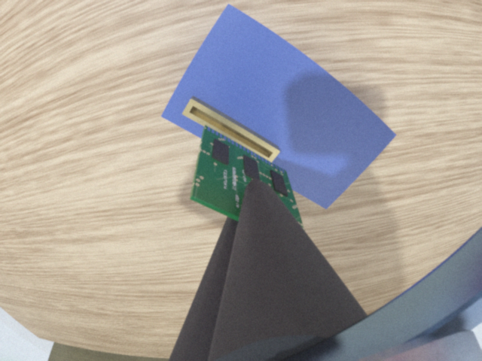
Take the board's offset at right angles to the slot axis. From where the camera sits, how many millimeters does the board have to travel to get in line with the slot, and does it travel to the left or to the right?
6.7 mm, to the left

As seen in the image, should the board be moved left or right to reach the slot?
Left

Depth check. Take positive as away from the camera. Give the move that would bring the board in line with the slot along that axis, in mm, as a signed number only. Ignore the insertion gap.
-3.0
